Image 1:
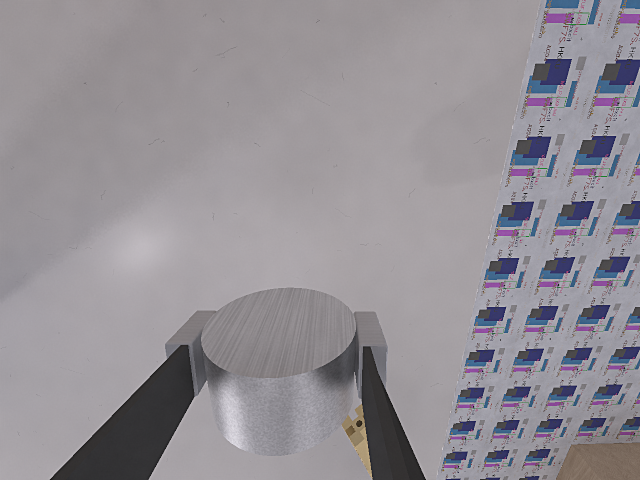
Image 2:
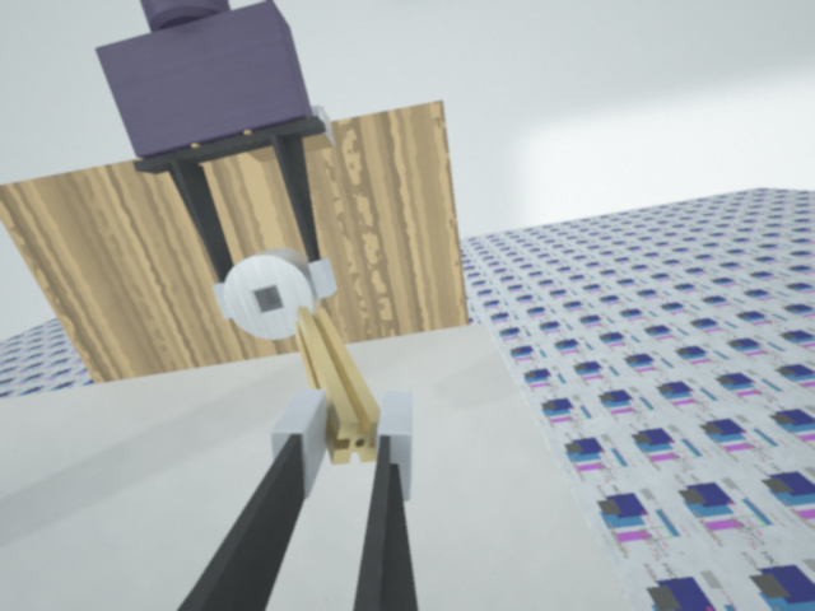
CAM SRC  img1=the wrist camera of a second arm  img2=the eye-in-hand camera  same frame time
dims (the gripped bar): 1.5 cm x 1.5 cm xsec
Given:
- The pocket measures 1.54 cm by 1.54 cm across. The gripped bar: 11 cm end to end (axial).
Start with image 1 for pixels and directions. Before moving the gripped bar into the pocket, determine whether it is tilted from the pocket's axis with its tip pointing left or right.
left

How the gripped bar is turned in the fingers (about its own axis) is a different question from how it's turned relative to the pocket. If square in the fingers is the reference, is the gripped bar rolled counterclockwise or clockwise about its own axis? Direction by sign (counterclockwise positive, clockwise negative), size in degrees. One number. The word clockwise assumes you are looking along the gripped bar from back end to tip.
-14

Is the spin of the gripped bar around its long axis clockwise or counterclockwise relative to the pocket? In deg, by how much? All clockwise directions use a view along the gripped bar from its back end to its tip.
28° clockwise

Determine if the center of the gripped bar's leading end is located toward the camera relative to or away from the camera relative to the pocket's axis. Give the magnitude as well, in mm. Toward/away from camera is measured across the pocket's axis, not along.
8.3 mm away

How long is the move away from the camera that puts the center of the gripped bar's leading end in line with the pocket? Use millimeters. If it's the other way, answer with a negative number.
-8.3

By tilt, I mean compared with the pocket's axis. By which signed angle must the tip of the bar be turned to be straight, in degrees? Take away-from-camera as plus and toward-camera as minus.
+6°
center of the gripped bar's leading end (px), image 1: (359, 423)
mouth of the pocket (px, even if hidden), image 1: (283, 384)
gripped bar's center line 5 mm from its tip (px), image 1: (362, 429)
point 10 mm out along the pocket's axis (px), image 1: (284, 403)
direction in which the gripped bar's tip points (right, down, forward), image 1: [-0.37, -0.85, -0.37]
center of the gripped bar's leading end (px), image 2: (309, 319)
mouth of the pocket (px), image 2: (267, 300)
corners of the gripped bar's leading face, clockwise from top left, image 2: (298, 305), (324, 308), (319, 332), (293, 330)
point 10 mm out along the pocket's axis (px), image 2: (261, 305)
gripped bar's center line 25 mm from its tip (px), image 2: (316, 336)
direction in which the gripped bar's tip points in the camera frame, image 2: [-0.38, -0.32, 0.87]
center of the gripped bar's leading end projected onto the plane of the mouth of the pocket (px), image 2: (321, 302)
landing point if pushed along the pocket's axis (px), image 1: (361, 370)

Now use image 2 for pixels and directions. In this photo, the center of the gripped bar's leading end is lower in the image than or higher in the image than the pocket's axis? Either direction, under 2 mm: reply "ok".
ok
